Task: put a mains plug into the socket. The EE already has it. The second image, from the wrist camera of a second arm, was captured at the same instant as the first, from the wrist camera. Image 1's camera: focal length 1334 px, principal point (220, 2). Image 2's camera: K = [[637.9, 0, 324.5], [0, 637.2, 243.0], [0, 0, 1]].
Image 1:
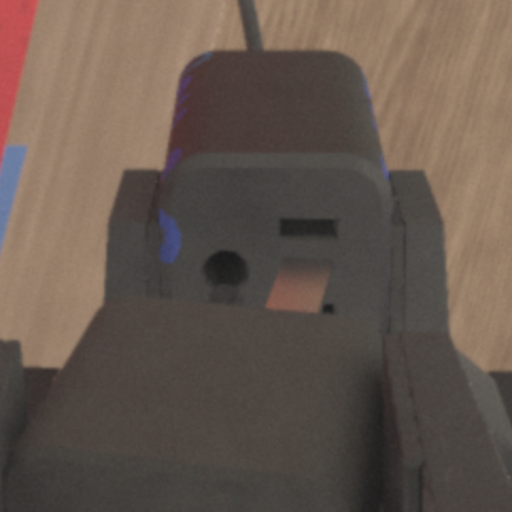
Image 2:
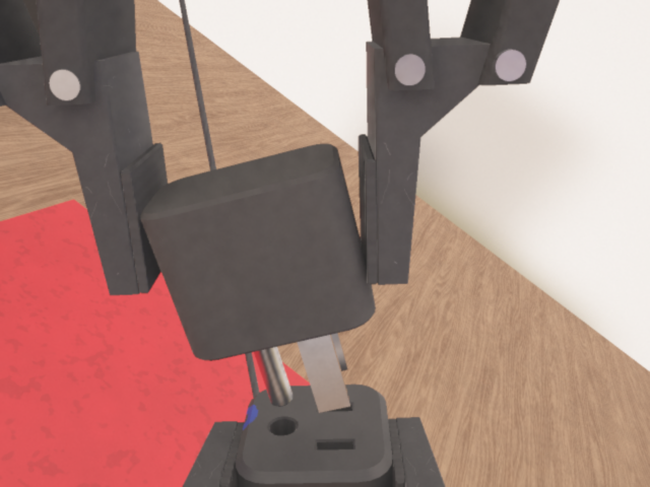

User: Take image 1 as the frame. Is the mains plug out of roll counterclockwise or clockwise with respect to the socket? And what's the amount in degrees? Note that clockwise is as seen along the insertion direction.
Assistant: counterclockwise, 2°
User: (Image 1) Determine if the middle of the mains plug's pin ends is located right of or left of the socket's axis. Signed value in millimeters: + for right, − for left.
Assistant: 0.3
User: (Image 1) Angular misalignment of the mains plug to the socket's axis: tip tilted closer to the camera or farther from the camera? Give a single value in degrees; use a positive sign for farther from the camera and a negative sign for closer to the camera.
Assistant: -2
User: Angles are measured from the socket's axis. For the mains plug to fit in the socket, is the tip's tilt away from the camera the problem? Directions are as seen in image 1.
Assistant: No
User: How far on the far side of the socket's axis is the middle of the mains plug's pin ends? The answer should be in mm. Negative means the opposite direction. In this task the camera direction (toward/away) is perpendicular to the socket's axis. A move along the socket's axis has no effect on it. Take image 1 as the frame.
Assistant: 0.3
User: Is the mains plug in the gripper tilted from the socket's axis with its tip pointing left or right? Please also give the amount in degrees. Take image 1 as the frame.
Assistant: right, 12°
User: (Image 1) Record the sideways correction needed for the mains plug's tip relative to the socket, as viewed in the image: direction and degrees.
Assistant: Left, 12°
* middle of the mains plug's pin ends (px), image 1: (271, 302)
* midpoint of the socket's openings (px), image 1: (268, 271)
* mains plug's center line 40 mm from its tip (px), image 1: (194, 507)
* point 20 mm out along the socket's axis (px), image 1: (270, 351)
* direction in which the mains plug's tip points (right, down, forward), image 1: [0.23, -0.31, 0.92]
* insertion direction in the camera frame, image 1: [0.03, -0.29, 0.96]
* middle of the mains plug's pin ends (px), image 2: (310, 394)
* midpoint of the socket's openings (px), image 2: (310, 425)
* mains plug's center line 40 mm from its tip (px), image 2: (254, 217)
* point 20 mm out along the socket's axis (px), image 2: (305, 341)
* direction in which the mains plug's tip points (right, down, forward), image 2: [0.25, 0.90, 0.37]
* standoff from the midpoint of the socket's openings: 7.7 mm
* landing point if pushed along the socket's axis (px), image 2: (312, 426)
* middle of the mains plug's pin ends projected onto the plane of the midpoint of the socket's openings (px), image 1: (271, 273)
